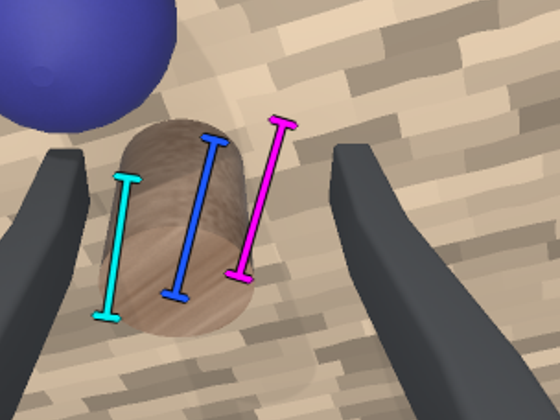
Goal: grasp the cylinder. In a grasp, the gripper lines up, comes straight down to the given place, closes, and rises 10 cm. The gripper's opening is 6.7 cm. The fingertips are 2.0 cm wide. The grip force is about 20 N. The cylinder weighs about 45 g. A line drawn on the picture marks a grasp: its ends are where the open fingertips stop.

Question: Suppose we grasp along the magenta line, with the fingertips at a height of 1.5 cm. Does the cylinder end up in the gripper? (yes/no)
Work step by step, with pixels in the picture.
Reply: Open fingertips: (238, 276) and (283, 122)
Way in: clear.
The fingers overlap it by 3.6 cm from their tips.
They meet a corner or a slope.
That's too steep for friction to hold.
Answer: no
